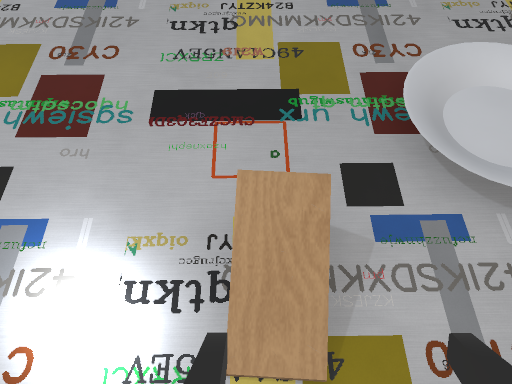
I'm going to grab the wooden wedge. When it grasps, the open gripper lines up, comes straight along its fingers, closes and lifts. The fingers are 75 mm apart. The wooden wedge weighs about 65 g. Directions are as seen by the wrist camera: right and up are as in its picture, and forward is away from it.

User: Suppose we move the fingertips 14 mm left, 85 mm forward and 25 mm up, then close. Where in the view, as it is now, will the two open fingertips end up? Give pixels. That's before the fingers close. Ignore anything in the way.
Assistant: (210, 243) and (351, 243)

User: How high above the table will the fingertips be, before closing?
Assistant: 19 mm

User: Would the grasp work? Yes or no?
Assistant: Yes
